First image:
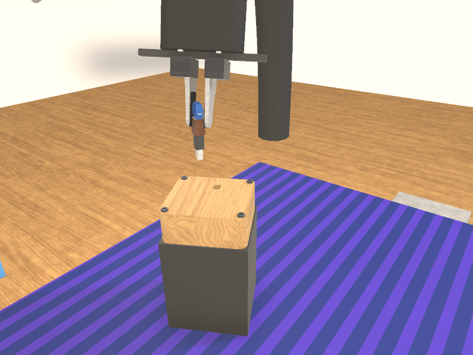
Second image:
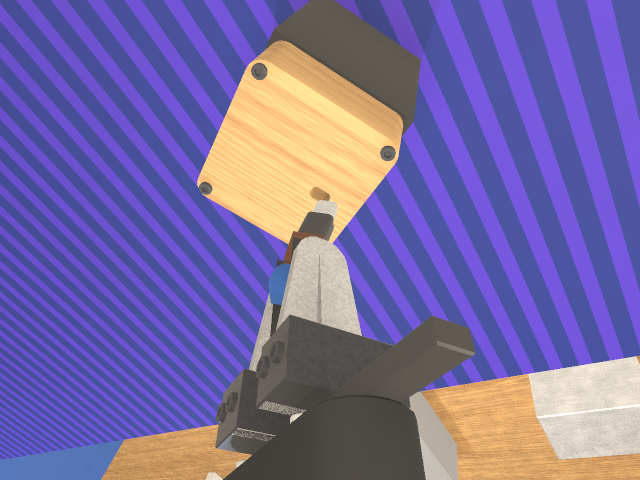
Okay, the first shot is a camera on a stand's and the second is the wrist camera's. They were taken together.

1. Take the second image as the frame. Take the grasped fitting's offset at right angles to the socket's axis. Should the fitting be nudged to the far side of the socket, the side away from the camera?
Yes
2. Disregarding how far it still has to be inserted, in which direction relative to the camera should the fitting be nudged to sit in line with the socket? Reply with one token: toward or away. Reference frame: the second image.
away
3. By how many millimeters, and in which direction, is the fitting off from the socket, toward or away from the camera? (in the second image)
16.0 mm toward the camera
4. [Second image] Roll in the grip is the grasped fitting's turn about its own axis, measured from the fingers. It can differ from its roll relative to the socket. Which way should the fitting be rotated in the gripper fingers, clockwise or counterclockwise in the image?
Clockwise
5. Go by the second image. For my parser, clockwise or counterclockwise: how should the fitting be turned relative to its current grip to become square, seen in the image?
clockwise
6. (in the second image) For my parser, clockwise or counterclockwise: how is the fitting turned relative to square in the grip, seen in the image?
counterclockwise
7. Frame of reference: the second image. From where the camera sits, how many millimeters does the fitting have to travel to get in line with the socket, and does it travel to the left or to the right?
4.9 mm, to the left
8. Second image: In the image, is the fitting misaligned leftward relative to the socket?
No
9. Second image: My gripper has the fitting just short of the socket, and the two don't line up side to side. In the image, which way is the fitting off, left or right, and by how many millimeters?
Right, 4.9 mm
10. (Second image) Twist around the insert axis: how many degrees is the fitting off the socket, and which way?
31°, counterclockwise
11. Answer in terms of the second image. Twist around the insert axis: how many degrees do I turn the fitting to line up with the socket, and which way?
31°, clockwise
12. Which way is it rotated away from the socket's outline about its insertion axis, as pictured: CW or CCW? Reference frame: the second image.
CCW
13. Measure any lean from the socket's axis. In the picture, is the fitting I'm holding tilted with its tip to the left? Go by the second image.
No
